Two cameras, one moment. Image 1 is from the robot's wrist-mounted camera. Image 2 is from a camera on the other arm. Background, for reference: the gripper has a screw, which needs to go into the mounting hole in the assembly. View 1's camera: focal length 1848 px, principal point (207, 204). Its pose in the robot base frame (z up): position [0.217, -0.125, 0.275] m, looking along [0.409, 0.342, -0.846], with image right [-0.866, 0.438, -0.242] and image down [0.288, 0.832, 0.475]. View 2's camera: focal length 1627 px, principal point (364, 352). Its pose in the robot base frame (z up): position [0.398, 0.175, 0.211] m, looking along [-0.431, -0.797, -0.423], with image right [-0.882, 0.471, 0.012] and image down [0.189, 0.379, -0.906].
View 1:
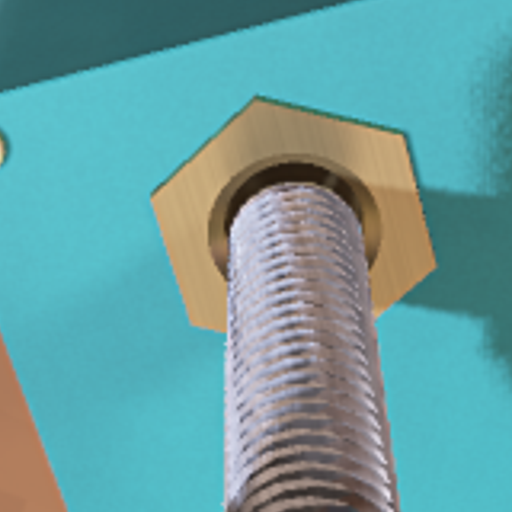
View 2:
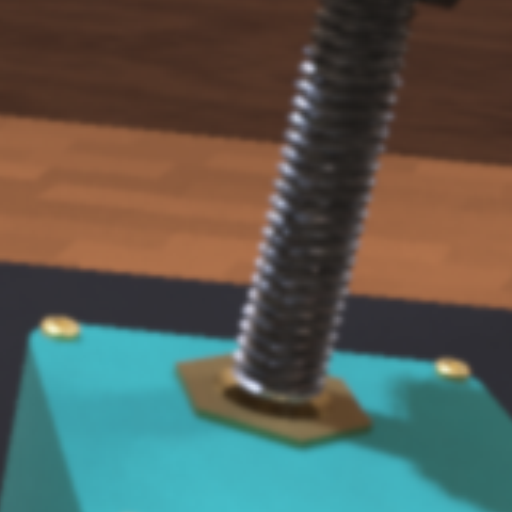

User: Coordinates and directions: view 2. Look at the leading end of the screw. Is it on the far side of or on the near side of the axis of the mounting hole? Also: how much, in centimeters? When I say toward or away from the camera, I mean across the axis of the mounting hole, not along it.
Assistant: 0.0 cm
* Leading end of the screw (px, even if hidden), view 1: (295, 240)
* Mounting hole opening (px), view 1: (294, 233)
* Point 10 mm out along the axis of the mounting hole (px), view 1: (296, 272)
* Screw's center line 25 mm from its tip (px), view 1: (301, 348)
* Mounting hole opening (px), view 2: (273, 392)
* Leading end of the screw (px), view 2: (276, 383)
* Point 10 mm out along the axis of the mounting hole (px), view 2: (287, 337)
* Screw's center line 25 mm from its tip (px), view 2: (310, 241)
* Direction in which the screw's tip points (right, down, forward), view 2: [-0.24, 0.91, 0.34]
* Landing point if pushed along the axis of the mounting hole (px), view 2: (274, 393)
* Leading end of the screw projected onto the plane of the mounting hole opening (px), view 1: (295, 233)
